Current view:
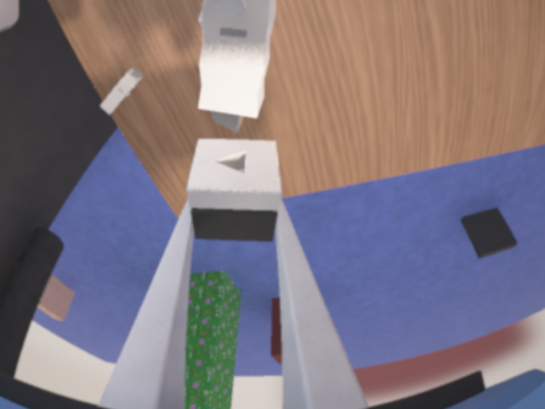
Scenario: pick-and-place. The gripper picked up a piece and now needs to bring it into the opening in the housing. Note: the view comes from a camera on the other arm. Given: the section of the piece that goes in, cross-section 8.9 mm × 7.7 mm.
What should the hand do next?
Swing the piece's rear end 4° left, pivoting on its leading end. Turn it 10° counterclockwise, as seen from its rear end. Move the piece 1.2 mm right and 1.7 mm towards the camera. Then slide it straight in.
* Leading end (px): [231, 123]
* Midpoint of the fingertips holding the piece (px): [244, 9]
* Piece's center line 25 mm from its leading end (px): [239, 28]
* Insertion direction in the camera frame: [-0.01, 0.70, 0.71]
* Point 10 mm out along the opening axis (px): [235, 131]
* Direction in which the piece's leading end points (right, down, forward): [-0.08, 0.72, 0.69]
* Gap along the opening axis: 11.6 mm
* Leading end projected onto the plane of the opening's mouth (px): [231, 157]
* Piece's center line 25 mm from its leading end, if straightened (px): [231, 28]
